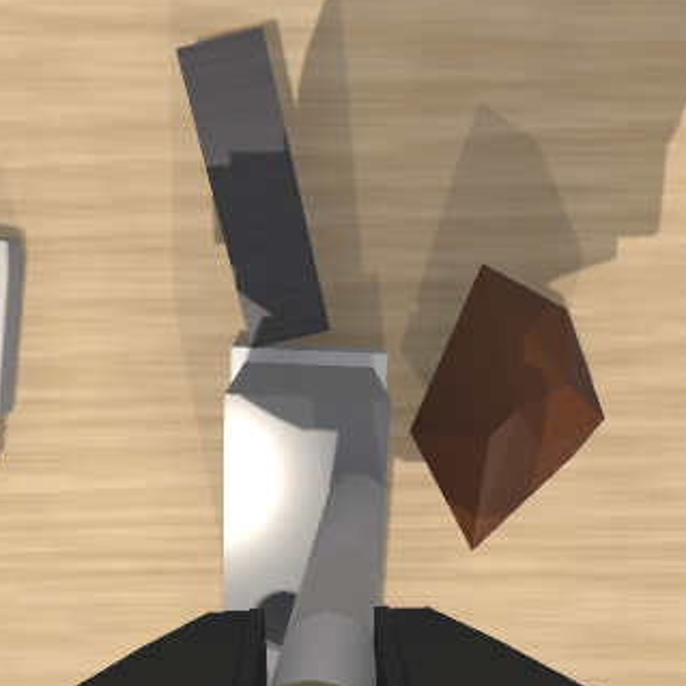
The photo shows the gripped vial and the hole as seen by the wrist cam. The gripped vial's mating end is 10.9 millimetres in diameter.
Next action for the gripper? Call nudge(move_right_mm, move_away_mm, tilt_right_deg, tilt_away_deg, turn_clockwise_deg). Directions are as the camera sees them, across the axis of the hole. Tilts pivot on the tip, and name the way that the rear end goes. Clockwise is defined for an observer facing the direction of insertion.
nudge(-14.6, 25.1, 5, 1, 0)
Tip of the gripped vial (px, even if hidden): (356, 499)
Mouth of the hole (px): (284, 620)
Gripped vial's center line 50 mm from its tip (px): (339, 597)
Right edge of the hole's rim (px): (313, 620)
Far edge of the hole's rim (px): (285, 647)
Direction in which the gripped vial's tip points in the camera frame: [0.08, -0.28, 0.96]
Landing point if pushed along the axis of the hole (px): (356, 498)
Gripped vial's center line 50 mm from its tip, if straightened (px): (375, 604)
